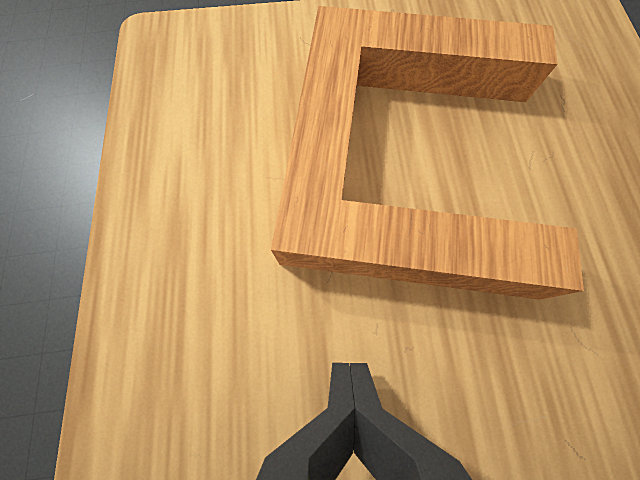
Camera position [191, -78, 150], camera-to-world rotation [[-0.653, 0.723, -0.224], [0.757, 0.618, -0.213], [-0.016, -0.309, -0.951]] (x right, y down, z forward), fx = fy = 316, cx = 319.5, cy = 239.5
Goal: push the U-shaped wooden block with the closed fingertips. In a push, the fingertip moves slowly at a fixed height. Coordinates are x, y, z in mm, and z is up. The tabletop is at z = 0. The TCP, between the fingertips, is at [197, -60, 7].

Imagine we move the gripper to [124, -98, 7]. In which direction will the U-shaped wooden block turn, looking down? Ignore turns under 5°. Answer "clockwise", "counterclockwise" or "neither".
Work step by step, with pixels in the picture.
The push goes from [349, 382] to [382, 205].
In the picture, it goes mostly up.
The center of mass is at [395, 138]. Projected to the push's height, it's at [392, 146].
The push's line passes through the center of mass.
Pushing up, through the center of mass, slides it with almost no turn.
Answer: neither
